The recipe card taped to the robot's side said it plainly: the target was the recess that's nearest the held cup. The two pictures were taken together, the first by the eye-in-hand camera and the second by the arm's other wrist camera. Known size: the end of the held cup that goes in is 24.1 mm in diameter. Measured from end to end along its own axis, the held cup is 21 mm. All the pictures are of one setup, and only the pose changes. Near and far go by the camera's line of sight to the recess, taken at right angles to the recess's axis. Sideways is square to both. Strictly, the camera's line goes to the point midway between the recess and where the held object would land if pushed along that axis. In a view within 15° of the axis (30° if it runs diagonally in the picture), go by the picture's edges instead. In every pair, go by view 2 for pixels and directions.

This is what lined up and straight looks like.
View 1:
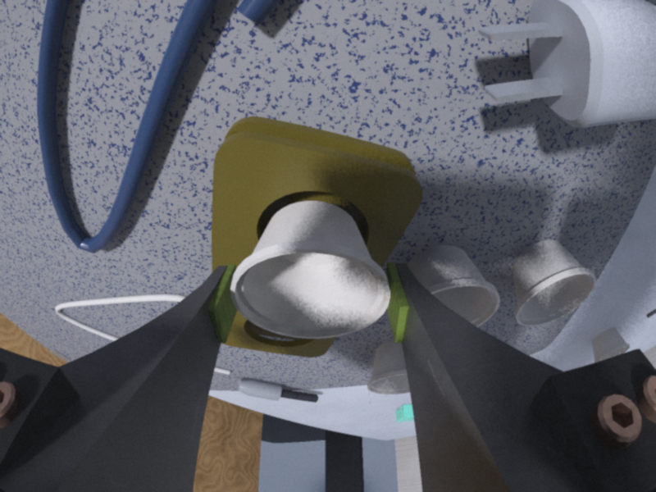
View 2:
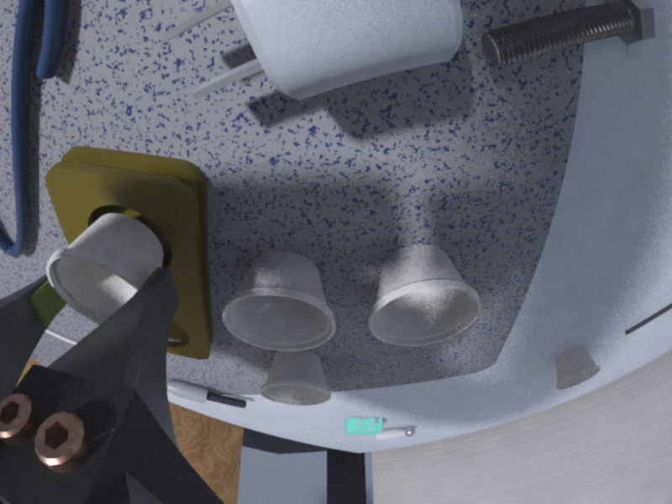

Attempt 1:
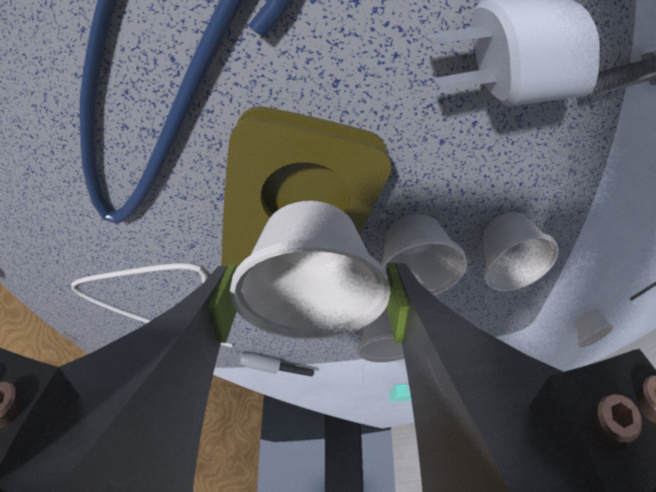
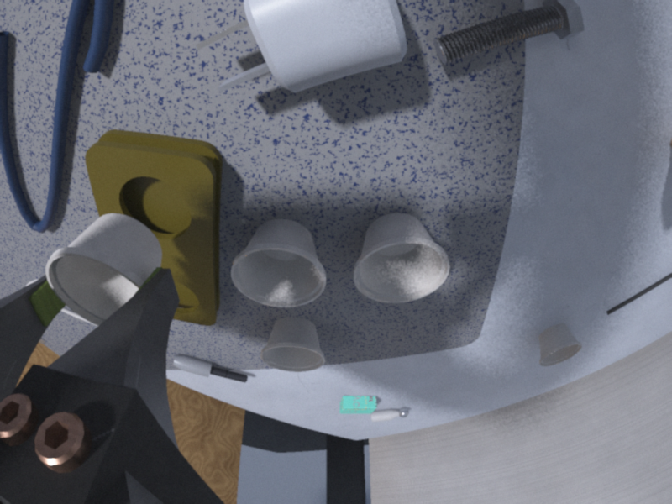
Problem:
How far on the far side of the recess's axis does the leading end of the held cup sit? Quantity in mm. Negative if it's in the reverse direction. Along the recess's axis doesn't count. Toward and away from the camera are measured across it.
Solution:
-6
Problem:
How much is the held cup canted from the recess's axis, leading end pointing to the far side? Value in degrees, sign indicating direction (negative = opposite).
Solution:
2
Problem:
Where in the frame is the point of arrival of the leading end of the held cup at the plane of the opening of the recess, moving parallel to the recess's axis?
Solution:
[154, 196]
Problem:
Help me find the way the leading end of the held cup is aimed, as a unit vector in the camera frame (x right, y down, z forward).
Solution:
[-0.04, -0.72, 0.69]
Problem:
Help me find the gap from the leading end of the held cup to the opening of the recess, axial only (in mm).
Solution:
23 mm

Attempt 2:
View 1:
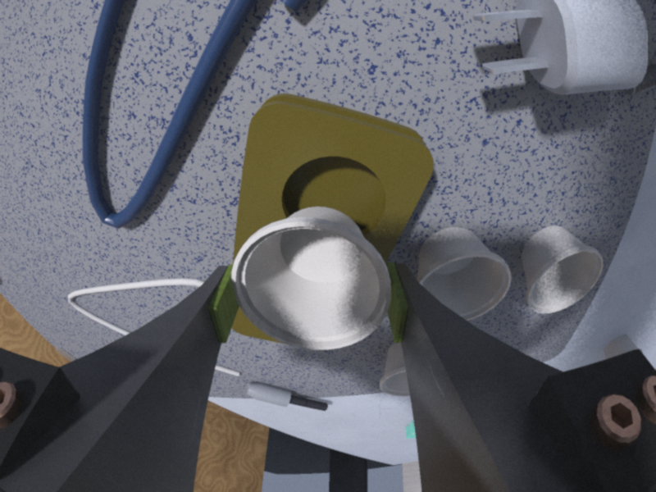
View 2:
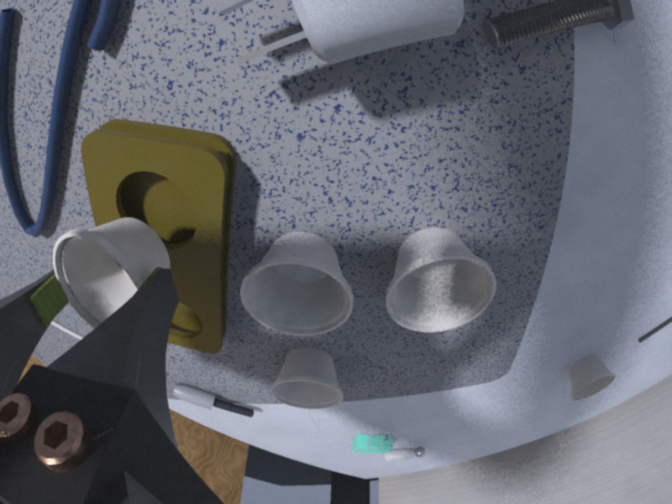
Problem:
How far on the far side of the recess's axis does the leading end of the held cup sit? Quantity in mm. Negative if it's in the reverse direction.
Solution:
7
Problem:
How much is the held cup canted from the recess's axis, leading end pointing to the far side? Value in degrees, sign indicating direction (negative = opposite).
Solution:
4
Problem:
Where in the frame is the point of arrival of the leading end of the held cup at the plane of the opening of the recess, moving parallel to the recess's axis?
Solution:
[152, 231]
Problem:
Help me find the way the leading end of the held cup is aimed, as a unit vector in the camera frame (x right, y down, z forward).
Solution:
[0.10, -0.50, 0.86]
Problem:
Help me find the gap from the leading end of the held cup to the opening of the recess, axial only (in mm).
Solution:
11 mm

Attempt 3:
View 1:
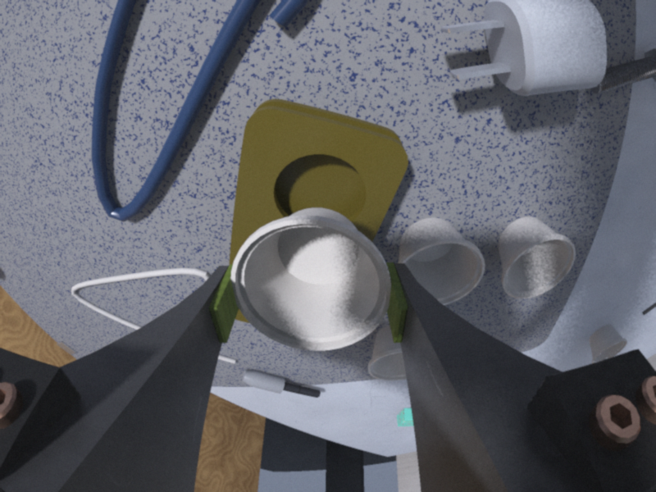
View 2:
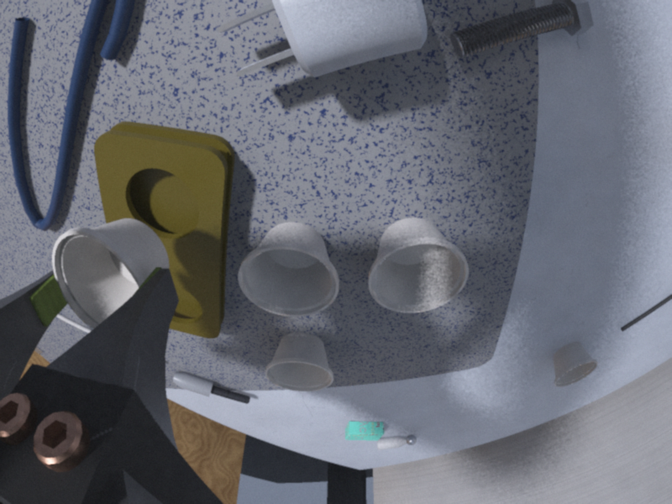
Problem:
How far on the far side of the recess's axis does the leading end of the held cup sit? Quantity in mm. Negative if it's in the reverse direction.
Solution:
2
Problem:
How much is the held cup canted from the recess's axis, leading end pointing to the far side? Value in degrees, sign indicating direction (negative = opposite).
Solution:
7
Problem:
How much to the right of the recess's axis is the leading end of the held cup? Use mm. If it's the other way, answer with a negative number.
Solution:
3
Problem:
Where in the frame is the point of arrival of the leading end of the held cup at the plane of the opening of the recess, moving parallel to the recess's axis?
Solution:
[164, 213]
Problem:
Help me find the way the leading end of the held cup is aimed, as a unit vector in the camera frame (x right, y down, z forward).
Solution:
[0.07, -0.47, 0.88]
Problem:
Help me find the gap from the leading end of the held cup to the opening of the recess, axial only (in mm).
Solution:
22 mm
